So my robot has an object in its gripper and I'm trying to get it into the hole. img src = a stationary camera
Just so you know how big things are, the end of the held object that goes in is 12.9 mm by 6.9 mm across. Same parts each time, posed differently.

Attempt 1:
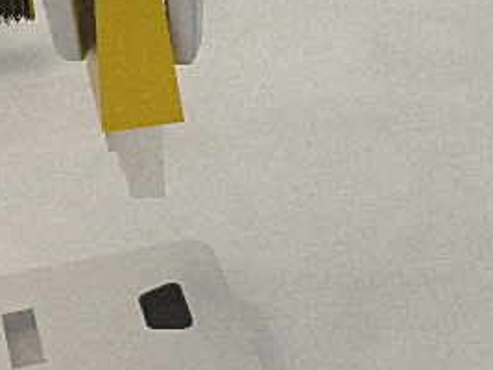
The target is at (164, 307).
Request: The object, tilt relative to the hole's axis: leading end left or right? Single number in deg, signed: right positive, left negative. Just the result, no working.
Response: 0
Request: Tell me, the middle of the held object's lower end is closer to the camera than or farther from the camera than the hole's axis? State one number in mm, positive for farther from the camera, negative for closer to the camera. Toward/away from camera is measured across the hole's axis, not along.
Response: 10.8

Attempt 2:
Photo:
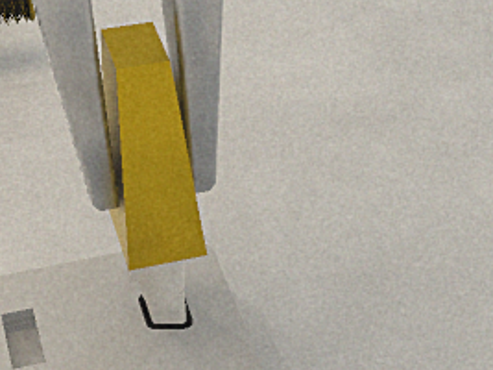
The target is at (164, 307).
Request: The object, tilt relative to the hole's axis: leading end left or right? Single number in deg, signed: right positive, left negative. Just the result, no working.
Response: 0
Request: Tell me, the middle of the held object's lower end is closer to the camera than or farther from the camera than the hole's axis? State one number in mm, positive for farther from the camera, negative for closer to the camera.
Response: 0.0

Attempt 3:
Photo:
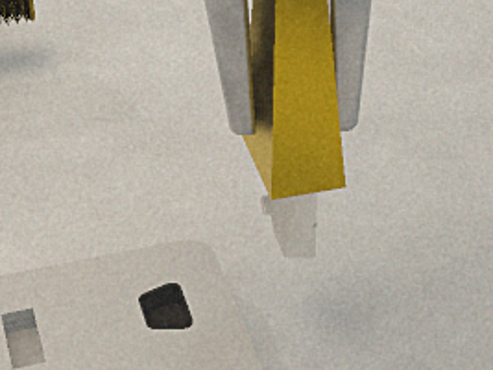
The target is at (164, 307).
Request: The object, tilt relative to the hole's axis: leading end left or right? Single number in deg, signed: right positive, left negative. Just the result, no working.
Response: -1
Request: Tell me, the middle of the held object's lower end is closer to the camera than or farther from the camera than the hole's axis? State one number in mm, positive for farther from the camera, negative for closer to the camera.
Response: 8.8
